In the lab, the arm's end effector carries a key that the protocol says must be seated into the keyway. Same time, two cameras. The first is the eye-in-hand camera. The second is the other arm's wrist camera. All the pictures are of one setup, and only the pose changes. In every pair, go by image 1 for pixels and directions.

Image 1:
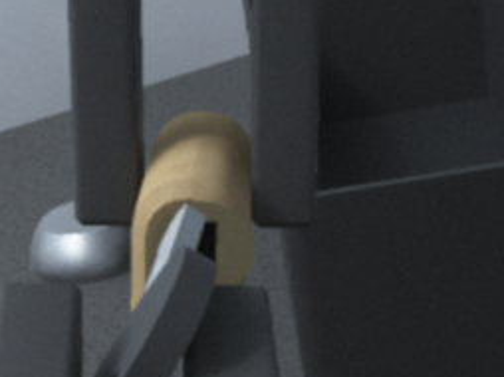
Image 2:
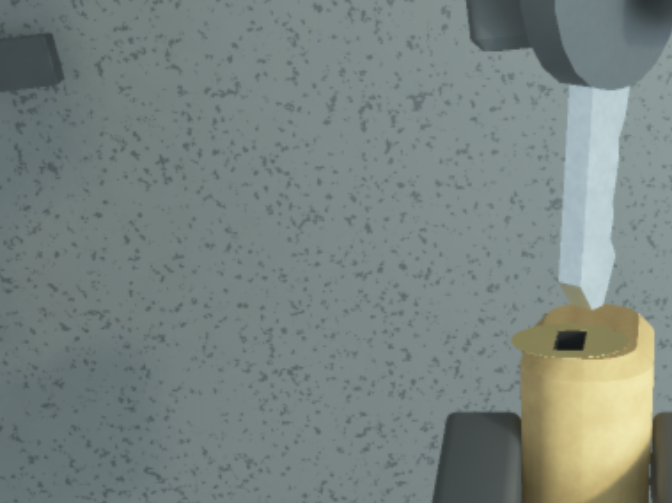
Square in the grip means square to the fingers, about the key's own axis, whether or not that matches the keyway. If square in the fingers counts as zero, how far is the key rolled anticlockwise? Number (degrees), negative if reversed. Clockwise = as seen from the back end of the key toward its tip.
-29

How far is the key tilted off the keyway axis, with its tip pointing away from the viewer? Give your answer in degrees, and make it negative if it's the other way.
1

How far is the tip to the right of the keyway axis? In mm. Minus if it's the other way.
-2.9

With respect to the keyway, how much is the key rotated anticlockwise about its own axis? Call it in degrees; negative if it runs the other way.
-29

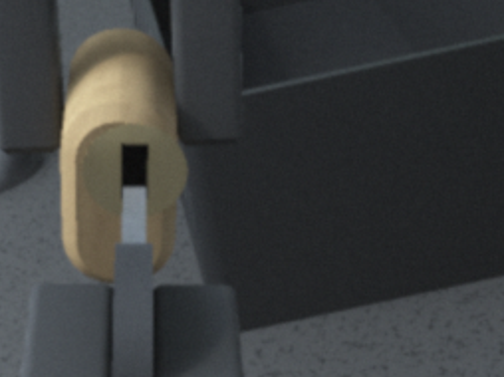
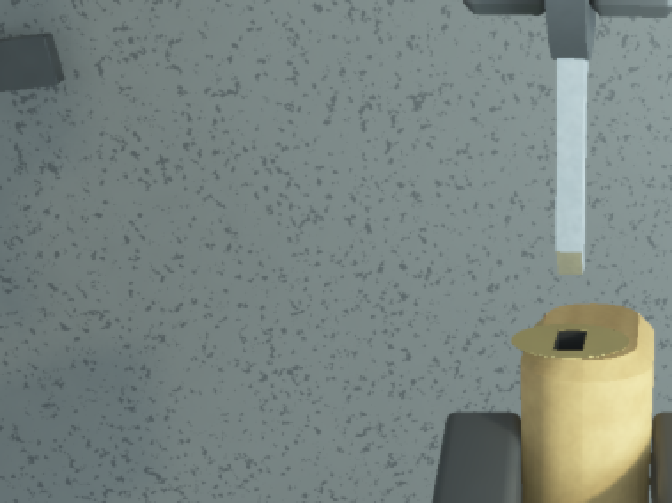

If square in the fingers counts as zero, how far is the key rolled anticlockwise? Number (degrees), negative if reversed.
0

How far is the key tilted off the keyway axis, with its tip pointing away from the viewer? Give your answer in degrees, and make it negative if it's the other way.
0

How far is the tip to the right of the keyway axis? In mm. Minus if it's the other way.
0.0

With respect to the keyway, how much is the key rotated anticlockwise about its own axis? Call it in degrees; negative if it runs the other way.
0

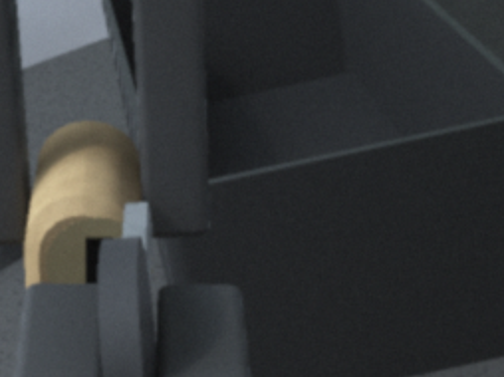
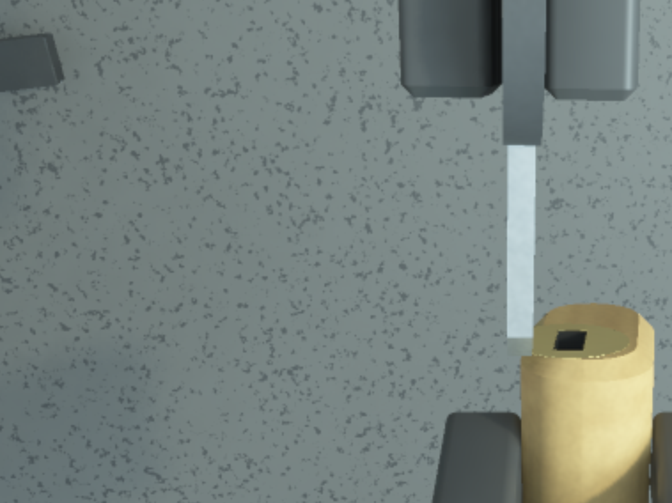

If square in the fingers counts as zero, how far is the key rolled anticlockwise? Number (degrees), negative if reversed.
7

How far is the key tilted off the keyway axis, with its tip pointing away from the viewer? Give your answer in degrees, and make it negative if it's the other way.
2

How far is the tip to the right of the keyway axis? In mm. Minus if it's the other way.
4.9

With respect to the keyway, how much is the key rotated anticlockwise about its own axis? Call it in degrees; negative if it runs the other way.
7

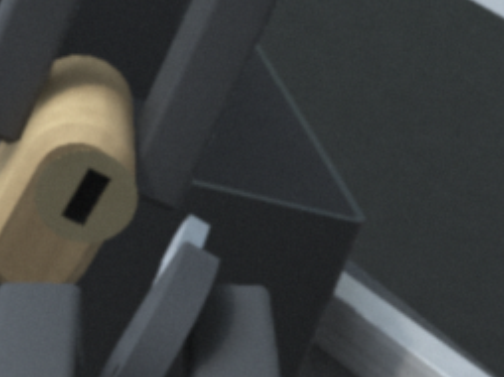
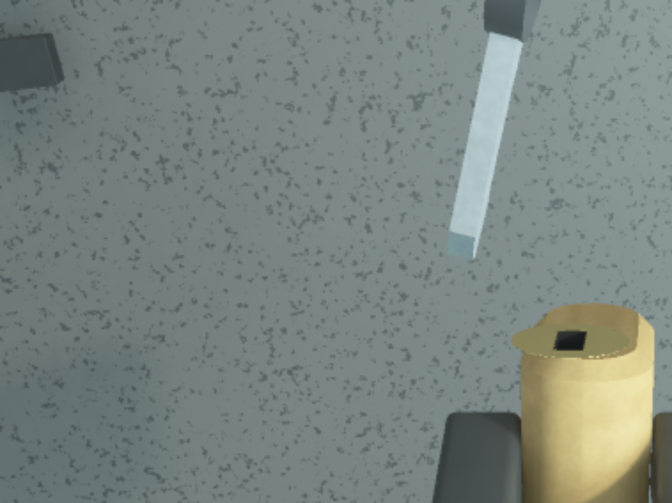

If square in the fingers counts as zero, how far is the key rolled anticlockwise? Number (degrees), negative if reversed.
-28

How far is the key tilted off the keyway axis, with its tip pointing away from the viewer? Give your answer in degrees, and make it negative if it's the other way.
7

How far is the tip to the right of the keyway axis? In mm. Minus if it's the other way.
12.6

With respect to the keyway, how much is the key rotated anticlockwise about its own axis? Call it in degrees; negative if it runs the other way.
1
